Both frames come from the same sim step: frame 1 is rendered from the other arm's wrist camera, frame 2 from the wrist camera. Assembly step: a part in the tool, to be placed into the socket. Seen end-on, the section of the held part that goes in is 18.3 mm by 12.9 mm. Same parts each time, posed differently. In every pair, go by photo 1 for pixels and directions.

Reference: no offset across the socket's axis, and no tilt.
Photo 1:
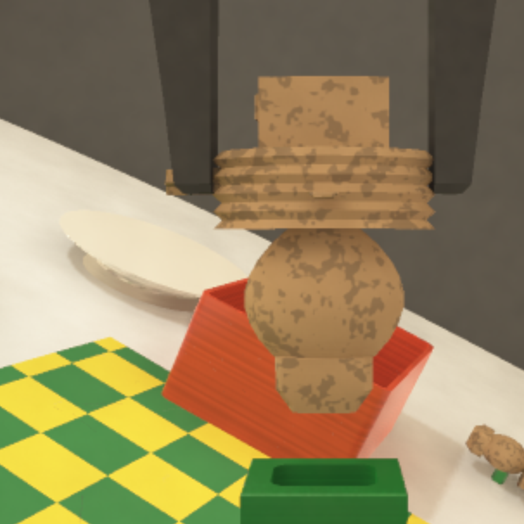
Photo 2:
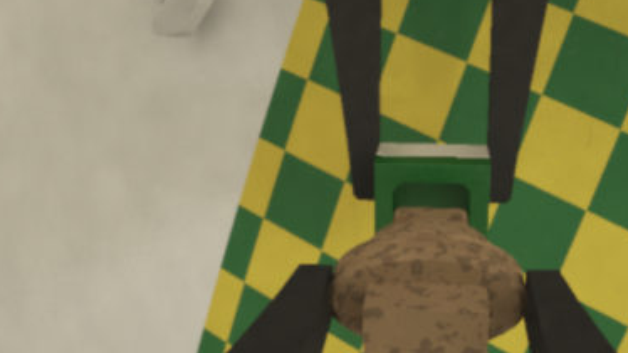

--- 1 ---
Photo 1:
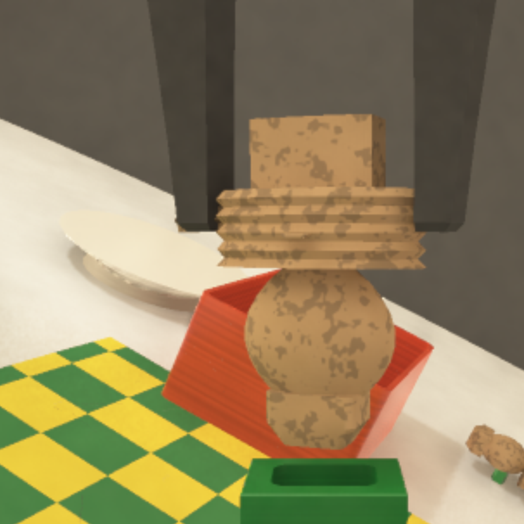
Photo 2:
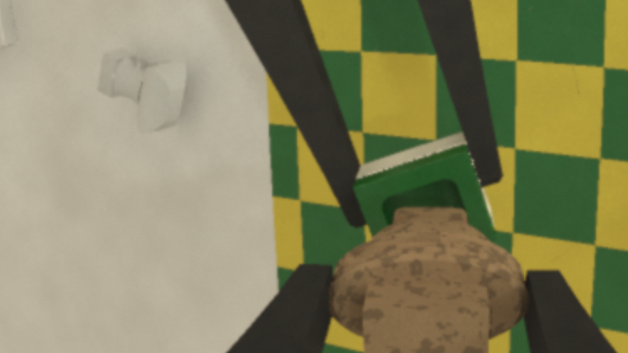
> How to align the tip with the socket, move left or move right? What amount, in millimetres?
right, 1.1 mm

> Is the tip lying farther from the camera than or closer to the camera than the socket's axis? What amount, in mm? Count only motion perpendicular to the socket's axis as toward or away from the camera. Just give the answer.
farther, 1.6 mm

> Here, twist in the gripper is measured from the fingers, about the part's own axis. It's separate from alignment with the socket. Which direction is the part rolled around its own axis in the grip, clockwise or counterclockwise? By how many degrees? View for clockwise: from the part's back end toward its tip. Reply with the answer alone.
counterclockwise, 1°

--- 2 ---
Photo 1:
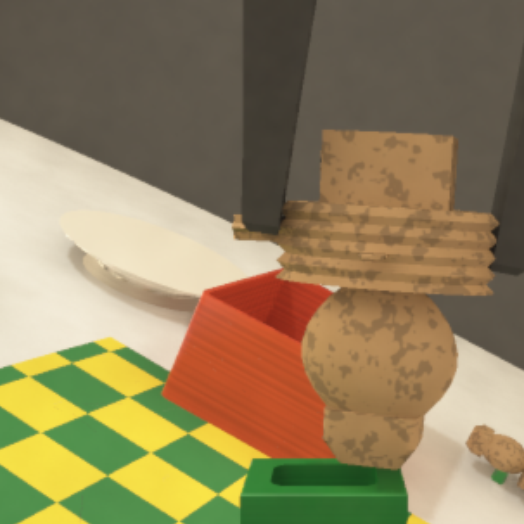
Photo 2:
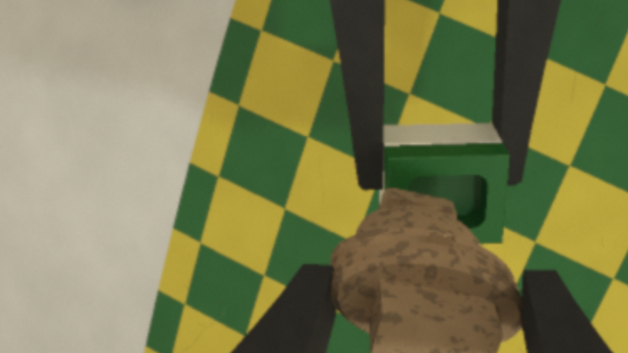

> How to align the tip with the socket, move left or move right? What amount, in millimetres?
left, 9.4 mm

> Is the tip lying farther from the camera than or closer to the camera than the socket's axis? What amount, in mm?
farther, 0.2 mm

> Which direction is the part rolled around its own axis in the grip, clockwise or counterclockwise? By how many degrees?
clockwise, 14°

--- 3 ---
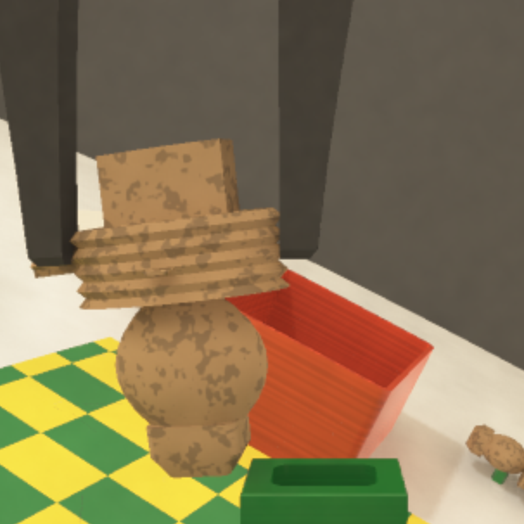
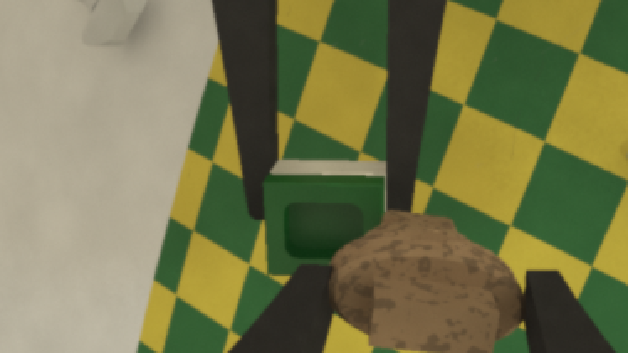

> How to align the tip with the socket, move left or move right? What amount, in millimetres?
right, 23.8 mm

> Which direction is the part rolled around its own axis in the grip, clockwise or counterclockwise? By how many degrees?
clockwise, 8°

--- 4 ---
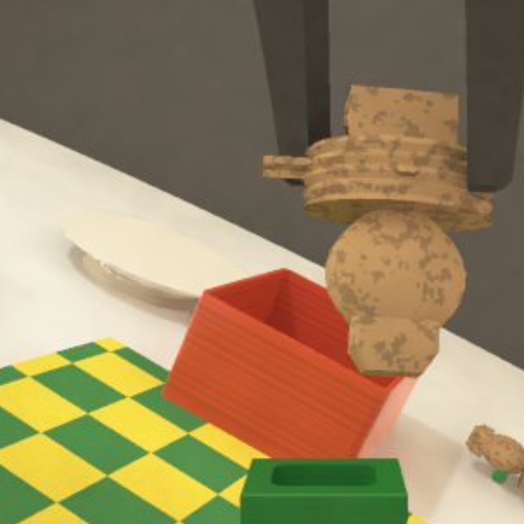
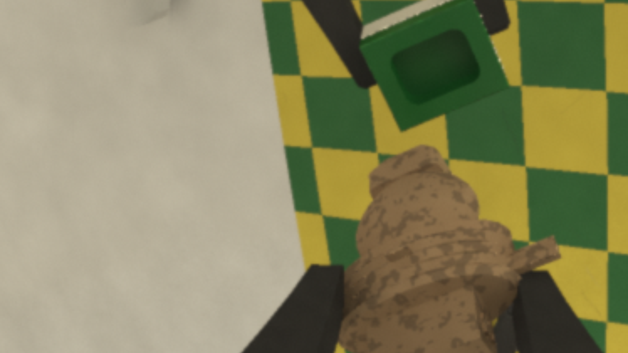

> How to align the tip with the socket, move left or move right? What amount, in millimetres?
left, 13.6 mm

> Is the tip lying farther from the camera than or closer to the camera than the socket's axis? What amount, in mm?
farther, 15.8 mm

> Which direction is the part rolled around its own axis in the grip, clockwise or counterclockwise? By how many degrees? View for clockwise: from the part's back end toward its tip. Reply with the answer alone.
counterclockwise, 26°

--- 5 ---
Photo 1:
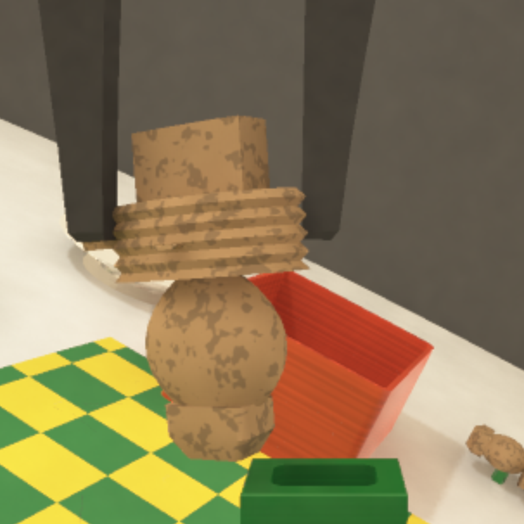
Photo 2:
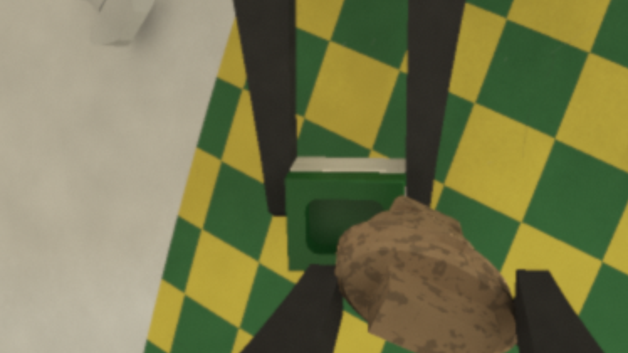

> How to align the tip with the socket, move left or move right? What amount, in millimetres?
right, 19.7 mm

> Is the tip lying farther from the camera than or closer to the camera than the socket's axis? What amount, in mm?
closer, 1.8 mm

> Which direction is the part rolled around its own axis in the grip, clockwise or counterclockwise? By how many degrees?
clockwise, 26°
